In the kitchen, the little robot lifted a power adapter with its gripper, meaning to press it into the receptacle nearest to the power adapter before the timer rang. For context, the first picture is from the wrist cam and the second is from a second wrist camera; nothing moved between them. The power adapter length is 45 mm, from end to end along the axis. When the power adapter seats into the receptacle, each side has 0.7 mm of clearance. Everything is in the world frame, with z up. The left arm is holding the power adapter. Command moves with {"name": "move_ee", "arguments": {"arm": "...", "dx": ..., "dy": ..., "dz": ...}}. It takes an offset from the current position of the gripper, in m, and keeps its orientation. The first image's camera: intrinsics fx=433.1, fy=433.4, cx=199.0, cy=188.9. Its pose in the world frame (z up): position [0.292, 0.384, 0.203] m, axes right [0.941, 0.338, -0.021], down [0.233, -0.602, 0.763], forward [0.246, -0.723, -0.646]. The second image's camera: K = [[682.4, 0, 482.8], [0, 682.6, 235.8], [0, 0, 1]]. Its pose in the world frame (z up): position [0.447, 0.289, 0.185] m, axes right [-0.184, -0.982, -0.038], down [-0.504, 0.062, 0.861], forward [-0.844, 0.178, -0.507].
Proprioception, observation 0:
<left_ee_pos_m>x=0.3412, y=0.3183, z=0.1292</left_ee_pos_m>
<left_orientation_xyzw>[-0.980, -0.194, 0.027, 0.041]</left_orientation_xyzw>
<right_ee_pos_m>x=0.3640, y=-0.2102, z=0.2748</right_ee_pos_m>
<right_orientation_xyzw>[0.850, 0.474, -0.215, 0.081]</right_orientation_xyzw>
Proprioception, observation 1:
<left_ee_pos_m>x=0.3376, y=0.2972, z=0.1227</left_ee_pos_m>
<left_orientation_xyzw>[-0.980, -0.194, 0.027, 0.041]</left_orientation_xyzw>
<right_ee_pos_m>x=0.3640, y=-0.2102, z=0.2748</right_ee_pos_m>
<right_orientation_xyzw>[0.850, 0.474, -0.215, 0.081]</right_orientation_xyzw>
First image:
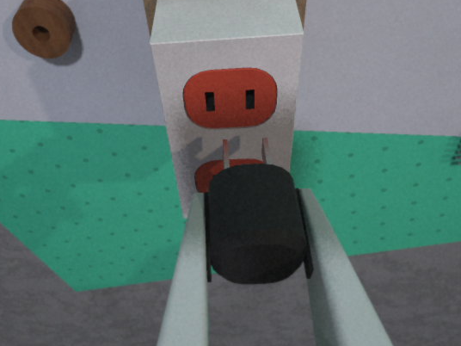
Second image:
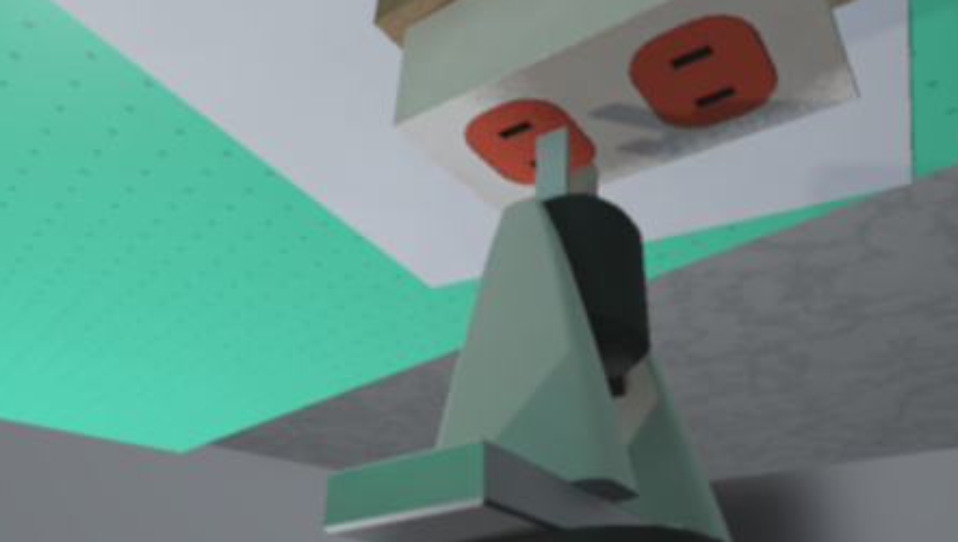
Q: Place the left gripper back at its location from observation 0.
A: {"name": "move_ee", "arguments": {"arm": "left", "dx": 0.0036, "dy": 0.0211, "dz": 0.0065}}

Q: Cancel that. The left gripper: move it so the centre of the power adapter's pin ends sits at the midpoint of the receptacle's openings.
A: {"name": "move_ee", "arguments": {"arm": "left", "dx": -0.0084, "dy": 0.0085, "dz": -0.0088}}
